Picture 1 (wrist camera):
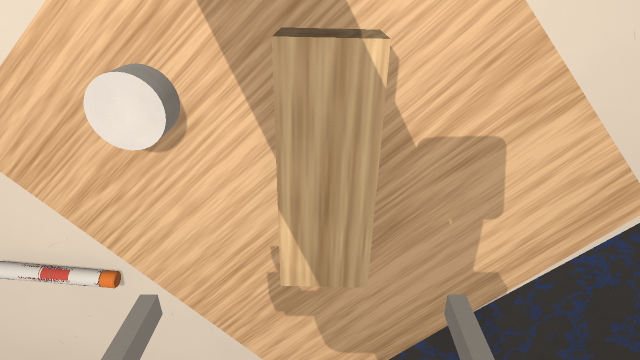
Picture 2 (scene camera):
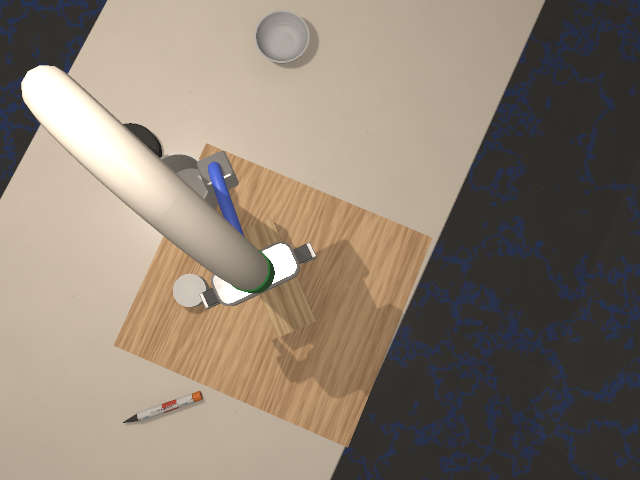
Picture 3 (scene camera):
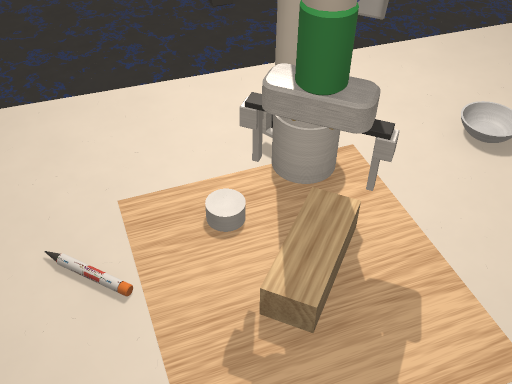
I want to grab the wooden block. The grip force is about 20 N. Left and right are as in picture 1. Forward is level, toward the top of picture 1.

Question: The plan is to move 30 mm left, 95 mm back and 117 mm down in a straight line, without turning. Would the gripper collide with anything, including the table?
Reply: Yes
